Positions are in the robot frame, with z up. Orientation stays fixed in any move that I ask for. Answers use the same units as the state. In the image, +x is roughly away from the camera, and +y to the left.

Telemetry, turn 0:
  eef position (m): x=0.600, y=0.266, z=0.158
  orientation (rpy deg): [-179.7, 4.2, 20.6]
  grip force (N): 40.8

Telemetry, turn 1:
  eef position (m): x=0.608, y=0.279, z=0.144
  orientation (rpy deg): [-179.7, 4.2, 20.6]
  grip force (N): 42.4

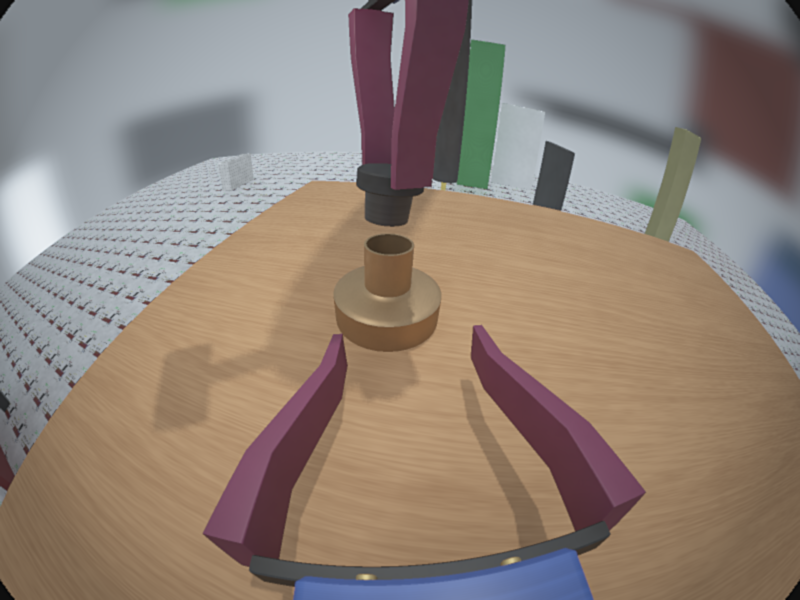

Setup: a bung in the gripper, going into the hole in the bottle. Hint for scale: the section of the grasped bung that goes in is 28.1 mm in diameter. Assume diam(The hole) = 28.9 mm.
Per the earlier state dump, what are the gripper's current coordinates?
x=0.608, y=0.279, z=0.144

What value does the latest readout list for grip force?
42.4 N
